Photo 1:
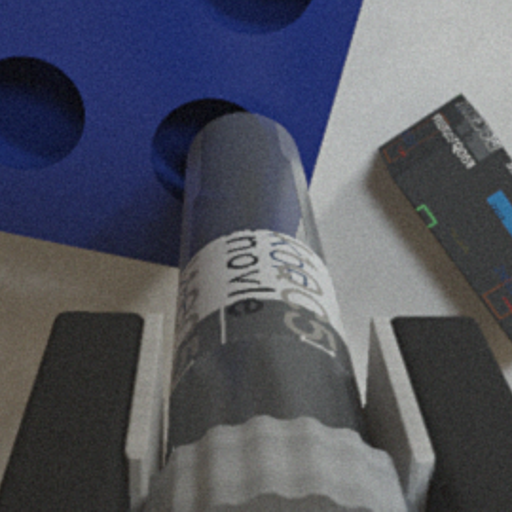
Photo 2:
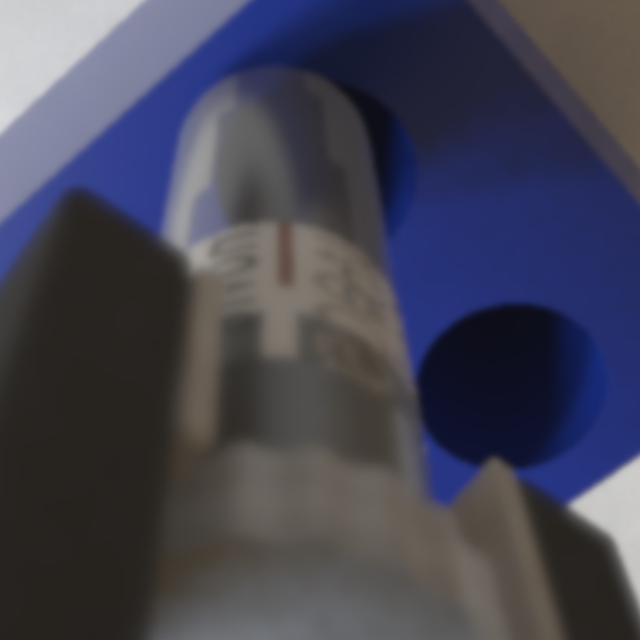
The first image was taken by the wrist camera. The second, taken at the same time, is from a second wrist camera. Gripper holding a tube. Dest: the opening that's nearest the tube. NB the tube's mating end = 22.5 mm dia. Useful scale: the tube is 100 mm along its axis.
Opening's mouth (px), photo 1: (210, 154)
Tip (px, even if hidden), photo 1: (243, 164)
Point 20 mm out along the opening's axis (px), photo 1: (209, 197)
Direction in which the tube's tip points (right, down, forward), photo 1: [0.00, -0.28, 0.96]
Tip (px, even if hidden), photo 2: (273, 157)
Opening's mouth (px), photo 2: (315, 178)
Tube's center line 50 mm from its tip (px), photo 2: (272, 347)
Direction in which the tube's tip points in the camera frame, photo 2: [0.07, -0.41, 0.91]
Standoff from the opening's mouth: 4.2 mm
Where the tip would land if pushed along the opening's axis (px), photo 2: (273, 146)
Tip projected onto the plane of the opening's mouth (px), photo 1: (242, 156)
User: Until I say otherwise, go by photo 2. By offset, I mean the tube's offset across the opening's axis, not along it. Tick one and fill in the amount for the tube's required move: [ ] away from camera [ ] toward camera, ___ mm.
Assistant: Away from camera, 4.4 mm
